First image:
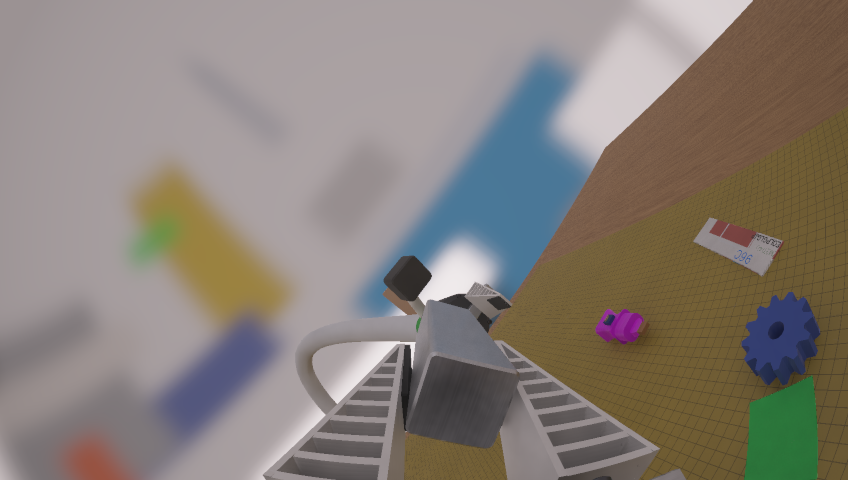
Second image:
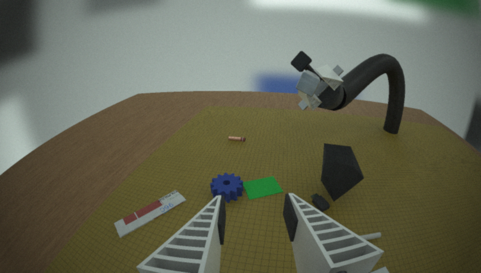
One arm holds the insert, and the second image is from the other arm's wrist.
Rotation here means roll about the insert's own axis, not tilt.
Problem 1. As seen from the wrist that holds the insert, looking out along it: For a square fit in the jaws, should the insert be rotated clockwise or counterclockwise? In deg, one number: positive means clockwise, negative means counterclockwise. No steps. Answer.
-17
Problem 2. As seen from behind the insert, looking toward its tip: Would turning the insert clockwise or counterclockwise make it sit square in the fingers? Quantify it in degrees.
17° counterclockwise
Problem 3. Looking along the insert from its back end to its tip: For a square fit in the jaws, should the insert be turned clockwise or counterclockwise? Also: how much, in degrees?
17° counterclockwise
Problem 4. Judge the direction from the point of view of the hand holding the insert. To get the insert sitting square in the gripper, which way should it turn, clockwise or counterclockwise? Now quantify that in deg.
17° counterclockwise
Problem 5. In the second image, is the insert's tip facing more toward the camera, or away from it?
Toward
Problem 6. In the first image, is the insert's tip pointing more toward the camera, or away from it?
Away
